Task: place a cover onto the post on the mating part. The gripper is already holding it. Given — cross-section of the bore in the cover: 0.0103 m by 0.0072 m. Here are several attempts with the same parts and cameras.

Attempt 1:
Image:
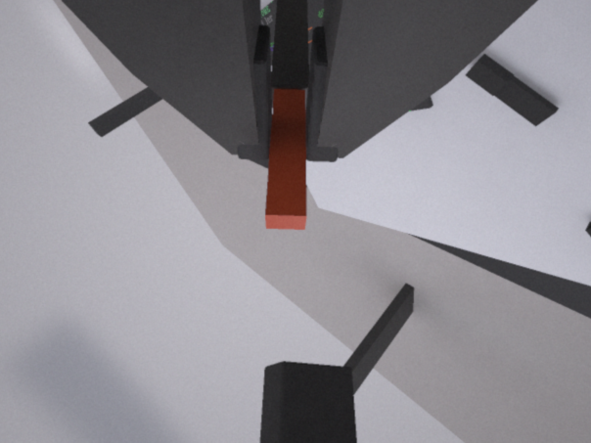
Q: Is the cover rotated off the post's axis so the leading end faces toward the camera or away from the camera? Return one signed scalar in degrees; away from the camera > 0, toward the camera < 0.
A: 0
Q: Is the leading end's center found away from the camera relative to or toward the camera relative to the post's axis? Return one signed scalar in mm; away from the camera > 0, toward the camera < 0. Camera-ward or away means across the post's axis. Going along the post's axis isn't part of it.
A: 2.5
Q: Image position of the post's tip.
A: [285, 222]

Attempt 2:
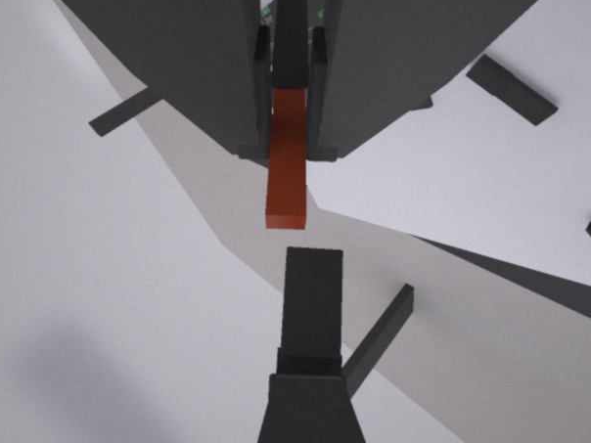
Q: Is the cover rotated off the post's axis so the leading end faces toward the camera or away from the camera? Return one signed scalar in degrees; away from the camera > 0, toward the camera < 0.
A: -20
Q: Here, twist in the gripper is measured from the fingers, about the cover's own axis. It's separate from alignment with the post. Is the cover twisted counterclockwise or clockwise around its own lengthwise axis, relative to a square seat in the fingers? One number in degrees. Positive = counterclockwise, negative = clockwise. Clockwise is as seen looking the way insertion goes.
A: -1
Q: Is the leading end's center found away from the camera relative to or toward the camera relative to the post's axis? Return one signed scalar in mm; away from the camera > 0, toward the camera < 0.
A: 10.5
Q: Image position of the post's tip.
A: [285, 222]

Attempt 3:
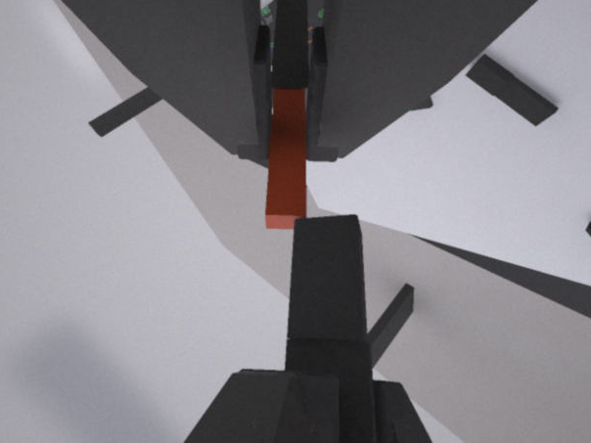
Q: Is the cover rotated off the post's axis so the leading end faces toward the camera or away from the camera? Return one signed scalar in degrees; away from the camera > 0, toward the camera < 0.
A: -3
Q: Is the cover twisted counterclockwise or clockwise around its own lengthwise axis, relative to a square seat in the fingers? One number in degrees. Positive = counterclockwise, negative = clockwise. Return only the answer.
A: -29
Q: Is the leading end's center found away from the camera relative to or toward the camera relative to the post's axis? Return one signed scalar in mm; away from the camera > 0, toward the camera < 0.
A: -0.9
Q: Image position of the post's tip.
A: [285, 222]

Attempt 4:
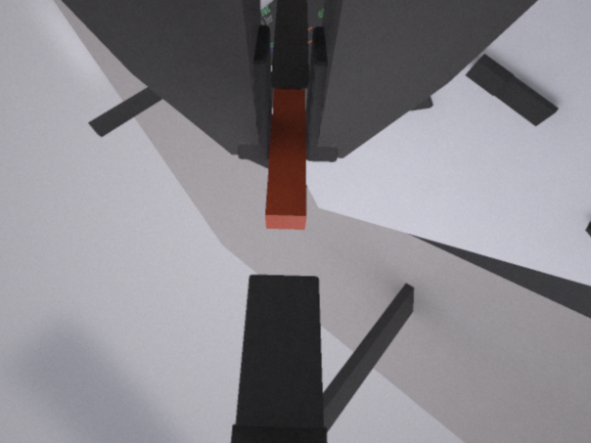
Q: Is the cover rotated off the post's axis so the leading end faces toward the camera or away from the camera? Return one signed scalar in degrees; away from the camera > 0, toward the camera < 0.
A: 0
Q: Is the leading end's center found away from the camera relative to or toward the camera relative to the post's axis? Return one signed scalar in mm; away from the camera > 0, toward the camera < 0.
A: 0.0
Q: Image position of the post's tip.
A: [285, 222]

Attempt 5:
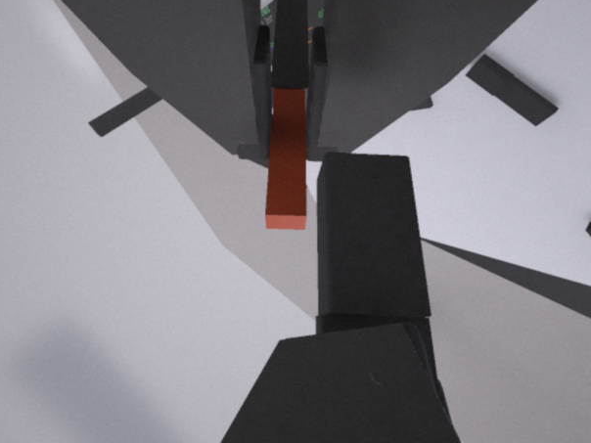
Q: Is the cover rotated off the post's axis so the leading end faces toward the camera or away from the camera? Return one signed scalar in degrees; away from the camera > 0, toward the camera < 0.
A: -11
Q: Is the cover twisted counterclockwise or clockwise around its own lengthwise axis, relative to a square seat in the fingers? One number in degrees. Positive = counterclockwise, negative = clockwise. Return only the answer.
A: -30
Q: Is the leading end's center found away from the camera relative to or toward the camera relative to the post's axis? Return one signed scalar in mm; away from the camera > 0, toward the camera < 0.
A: -19.9
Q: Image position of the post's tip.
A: [285, 222]

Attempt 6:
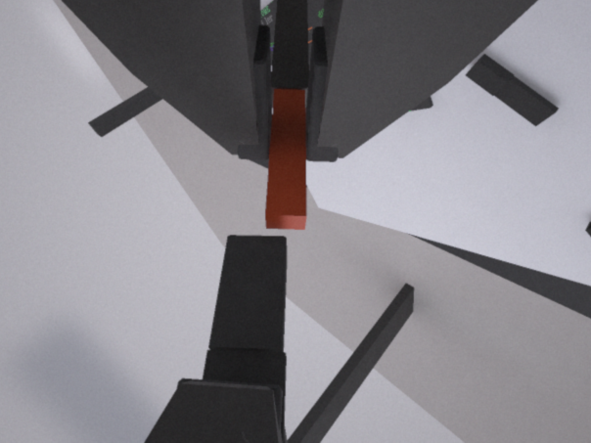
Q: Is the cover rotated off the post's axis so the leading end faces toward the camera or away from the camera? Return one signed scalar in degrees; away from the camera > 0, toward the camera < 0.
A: 4
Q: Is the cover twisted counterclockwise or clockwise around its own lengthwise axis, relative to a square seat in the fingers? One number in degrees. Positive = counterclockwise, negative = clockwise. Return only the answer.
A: 0
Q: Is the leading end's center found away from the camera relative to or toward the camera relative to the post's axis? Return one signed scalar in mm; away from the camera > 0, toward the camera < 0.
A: 6.1
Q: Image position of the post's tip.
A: [285, 222]

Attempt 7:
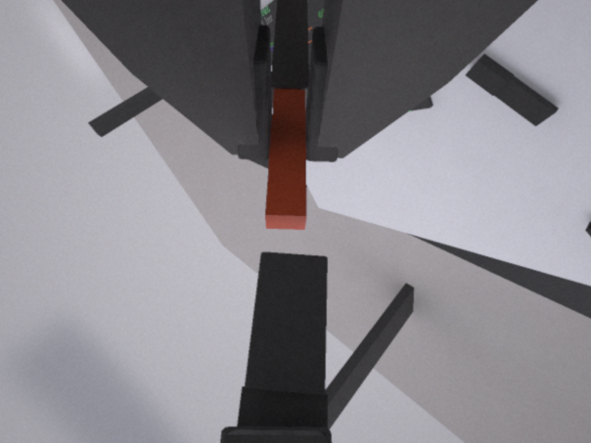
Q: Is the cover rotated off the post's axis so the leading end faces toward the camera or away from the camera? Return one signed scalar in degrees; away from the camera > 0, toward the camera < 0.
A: -5
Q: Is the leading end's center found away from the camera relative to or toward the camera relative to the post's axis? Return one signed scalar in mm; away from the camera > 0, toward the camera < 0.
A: 0.3
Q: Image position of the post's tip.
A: [285, 222]
